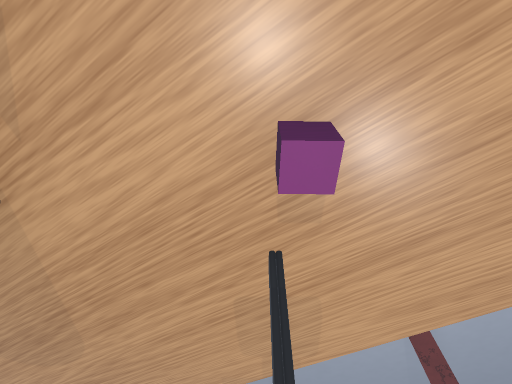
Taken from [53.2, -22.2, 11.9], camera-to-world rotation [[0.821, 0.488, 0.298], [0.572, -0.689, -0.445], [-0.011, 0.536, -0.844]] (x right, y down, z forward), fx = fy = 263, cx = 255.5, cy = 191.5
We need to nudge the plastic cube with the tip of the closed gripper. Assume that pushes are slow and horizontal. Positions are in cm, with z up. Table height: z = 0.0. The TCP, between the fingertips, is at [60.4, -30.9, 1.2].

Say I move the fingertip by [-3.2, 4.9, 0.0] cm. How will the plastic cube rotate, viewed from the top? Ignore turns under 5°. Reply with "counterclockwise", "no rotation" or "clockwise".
clockwise
